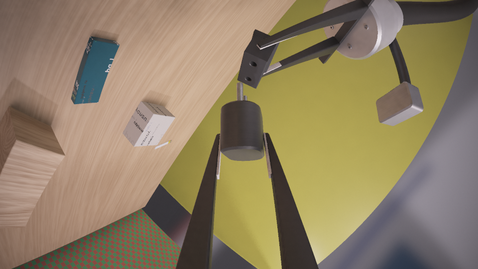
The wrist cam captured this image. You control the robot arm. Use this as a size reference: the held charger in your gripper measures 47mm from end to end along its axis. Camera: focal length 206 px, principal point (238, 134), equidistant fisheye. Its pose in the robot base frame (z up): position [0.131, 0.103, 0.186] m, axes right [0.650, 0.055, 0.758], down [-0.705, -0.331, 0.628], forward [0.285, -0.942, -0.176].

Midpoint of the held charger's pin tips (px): (242, 90)
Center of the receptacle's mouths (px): (250, 72)
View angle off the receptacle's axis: 54°
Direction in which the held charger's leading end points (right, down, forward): [-0.02, -0.95, 0.30]
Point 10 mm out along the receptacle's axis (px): (244, 82)
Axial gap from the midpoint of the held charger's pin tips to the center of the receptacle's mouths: 12.2 mm
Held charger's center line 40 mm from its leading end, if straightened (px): (216, 138)
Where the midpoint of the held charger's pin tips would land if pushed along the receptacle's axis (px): (248, 77)
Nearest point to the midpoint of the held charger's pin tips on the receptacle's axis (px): (243, 84)
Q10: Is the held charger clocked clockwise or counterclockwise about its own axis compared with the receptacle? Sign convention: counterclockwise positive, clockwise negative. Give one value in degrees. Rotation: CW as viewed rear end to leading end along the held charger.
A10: 18
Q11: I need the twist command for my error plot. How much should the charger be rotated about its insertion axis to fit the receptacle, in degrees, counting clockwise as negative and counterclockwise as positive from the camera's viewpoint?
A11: -18°
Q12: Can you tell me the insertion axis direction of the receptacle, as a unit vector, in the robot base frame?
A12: [0.96, 0.00, -0.28]
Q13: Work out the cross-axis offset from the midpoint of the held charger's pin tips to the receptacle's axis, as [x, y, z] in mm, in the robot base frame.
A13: [0.1, 7.1, 0.4]
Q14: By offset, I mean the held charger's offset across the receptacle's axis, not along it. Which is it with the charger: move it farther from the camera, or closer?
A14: Move it closer to the camera, 7.1 mm.
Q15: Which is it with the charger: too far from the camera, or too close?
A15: Too far from the camera, 7.1 mm.
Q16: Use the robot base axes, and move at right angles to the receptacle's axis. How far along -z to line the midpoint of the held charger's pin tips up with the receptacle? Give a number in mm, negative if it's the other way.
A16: -0.4
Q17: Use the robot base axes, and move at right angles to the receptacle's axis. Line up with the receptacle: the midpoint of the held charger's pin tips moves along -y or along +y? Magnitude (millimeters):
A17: +y, 7.1 mm
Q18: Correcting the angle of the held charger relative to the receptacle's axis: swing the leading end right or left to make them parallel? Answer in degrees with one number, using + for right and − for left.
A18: 25
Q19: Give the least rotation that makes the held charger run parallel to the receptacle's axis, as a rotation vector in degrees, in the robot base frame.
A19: [-1, -25, -2]
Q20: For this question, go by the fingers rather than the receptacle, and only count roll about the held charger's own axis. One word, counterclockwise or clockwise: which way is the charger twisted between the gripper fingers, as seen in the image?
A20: counterclockwise
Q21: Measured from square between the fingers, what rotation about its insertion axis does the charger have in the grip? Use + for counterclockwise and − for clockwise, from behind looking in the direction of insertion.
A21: 10°
